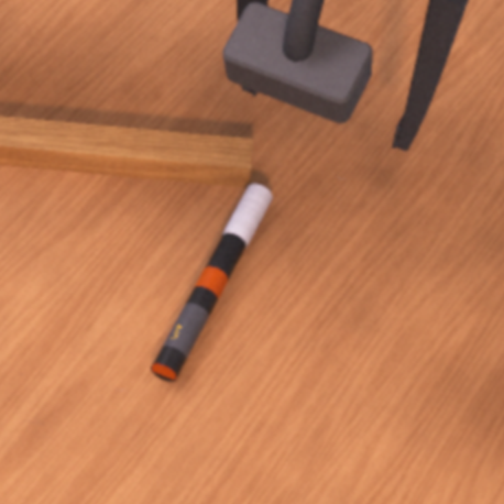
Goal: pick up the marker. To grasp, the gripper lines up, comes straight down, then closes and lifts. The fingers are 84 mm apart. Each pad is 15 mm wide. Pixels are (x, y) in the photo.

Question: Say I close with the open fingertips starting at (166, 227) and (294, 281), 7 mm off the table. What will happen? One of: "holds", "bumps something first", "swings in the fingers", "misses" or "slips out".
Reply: holds
